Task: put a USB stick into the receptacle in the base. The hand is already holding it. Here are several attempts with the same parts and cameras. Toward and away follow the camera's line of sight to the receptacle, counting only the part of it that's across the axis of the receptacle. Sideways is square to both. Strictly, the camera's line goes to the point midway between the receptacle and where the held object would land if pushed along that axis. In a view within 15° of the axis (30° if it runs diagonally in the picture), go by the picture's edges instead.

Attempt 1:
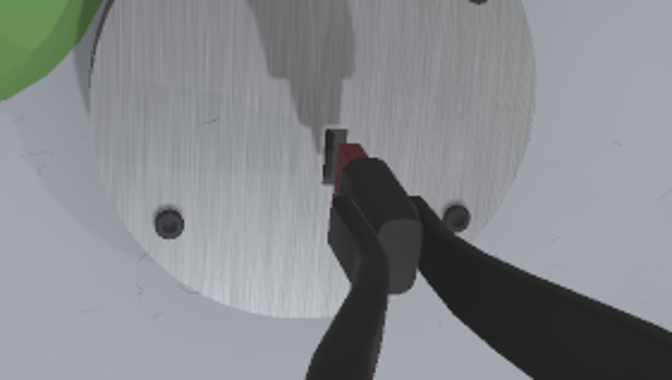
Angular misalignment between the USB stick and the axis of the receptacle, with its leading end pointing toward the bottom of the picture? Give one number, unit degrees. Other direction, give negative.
-6
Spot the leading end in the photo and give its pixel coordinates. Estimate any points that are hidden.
(346, 171)
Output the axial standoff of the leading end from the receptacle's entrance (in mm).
9.2

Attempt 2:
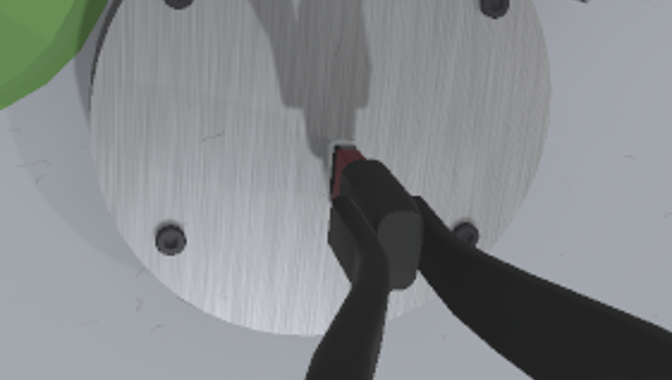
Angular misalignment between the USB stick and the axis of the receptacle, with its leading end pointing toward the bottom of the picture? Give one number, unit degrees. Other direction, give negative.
0
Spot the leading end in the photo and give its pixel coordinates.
(345, 177)
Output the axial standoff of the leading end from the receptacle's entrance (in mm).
2.4

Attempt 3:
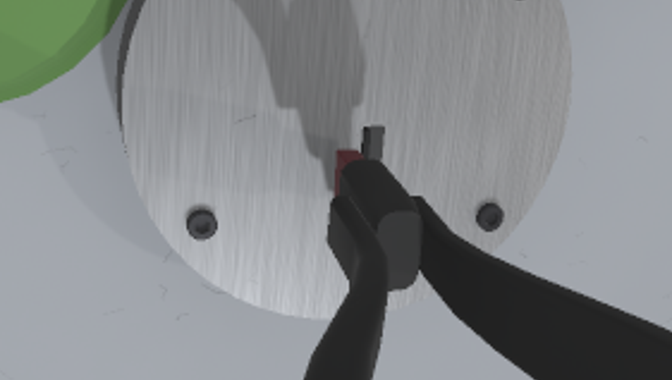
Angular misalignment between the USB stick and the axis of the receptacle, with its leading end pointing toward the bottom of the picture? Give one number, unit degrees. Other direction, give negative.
0
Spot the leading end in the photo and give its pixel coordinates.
(345, 177)
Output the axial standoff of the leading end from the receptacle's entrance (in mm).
2.7

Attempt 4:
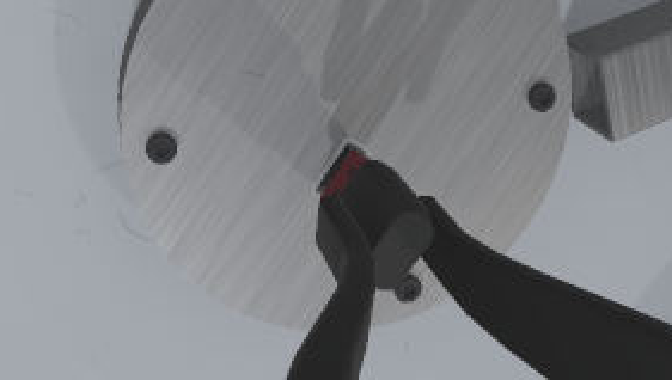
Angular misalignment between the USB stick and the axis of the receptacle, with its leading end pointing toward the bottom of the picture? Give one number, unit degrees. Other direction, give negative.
0
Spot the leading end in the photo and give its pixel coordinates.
(345, 177)
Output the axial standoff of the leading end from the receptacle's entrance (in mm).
3.8

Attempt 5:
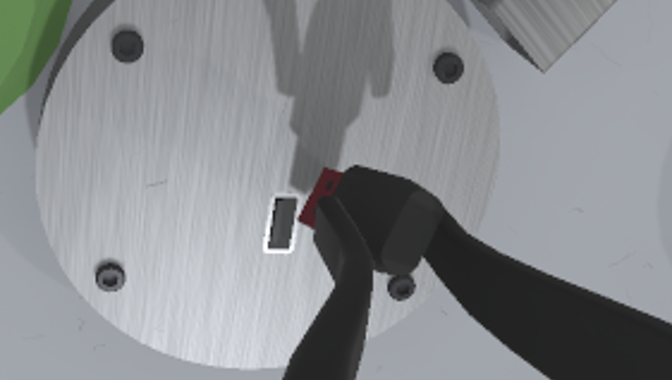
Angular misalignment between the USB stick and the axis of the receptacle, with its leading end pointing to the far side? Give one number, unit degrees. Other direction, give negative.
+10
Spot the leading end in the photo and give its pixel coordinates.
(318, 198)
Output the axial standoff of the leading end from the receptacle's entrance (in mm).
3.8

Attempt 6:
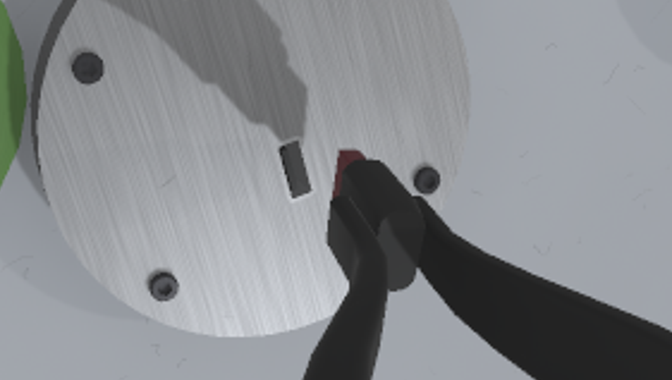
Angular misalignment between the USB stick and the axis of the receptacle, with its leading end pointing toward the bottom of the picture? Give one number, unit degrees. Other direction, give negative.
-3
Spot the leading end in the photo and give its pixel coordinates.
(345, 177)
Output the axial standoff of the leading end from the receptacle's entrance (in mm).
13.7

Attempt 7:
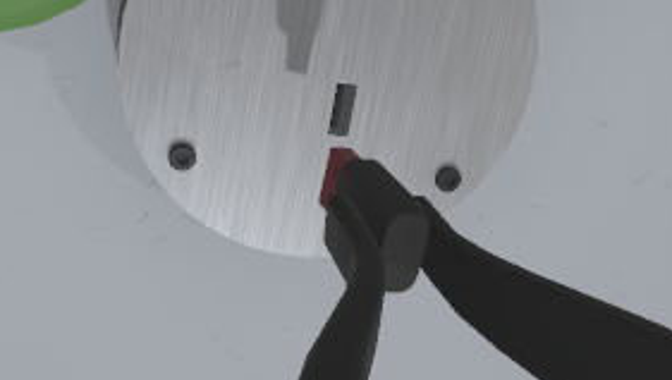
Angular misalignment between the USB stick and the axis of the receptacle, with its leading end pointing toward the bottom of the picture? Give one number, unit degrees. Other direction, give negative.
+2
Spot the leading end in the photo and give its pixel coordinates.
(334, 175)
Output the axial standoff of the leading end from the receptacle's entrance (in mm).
24.4

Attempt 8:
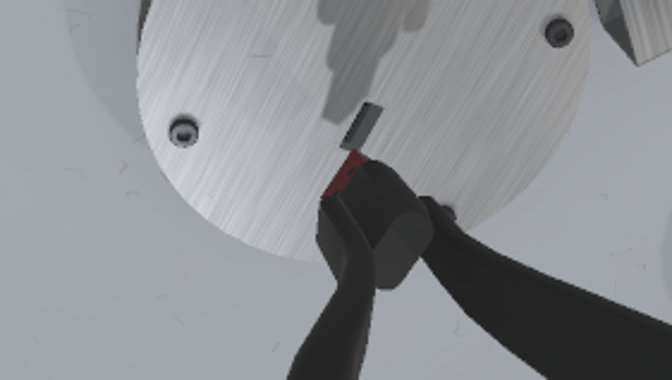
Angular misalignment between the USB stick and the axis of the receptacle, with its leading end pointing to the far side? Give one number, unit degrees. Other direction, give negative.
+13
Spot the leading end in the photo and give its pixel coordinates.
(345, 177)
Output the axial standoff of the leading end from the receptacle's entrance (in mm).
12.0
